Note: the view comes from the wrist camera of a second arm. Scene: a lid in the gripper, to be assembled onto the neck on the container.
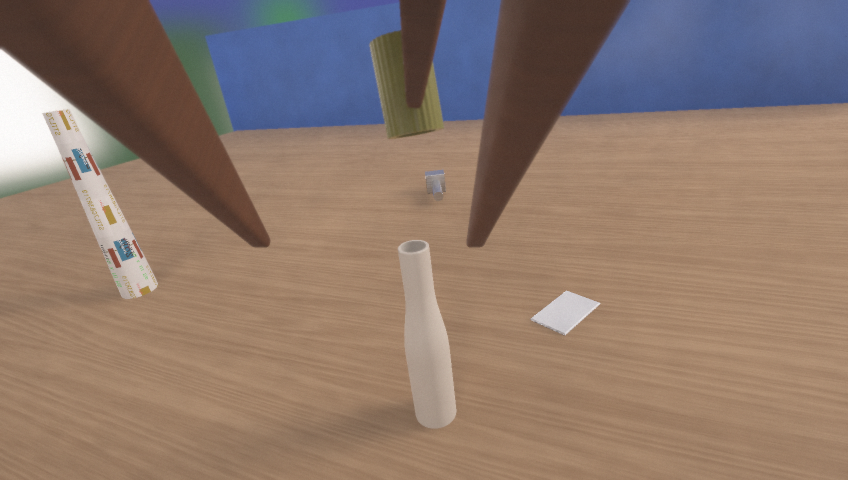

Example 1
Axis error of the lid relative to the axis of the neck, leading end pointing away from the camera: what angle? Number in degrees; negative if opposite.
-14

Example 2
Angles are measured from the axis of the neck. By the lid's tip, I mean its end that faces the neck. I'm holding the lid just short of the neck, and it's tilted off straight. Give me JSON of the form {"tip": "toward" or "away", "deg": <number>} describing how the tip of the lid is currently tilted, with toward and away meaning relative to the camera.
{"tip": "toward", "deg": 14}

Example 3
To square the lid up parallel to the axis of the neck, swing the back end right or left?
Right

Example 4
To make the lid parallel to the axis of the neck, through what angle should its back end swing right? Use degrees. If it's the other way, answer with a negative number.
3
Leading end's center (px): [415, 133]
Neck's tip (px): [413, 246]
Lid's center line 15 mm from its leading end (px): [406, 84]
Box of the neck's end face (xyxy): [397, 239, 428, 253]
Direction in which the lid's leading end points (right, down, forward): [0.18, 0.97, 0.19]
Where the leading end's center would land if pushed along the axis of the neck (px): [429, 244]
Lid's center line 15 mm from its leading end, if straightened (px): [409, 83]
